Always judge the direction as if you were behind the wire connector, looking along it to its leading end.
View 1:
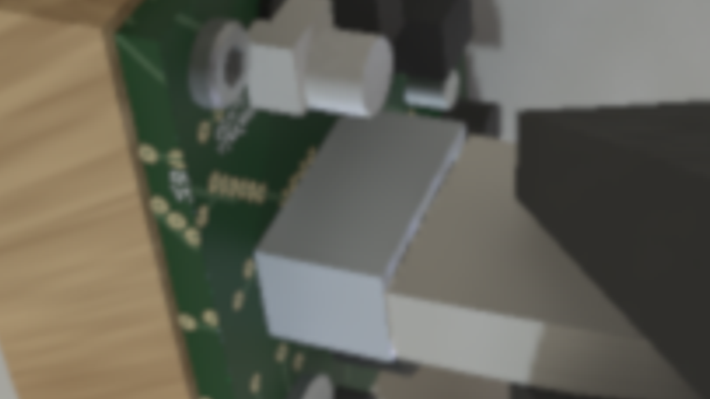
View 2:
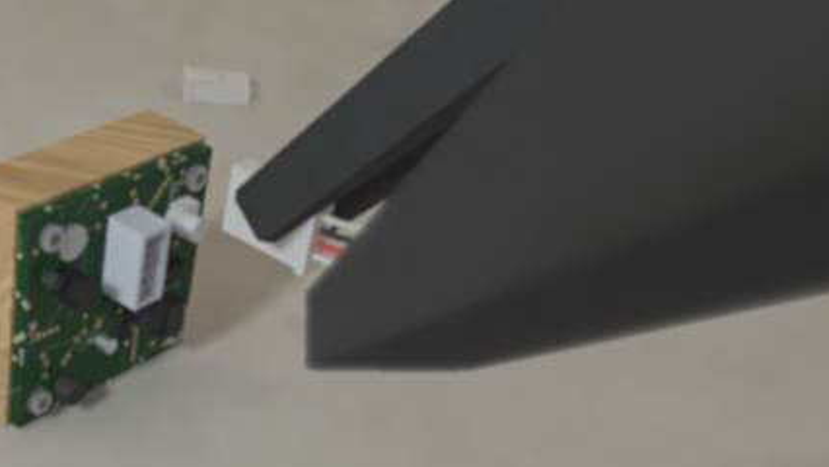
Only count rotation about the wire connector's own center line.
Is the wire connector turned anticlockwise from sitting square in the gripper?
Yes
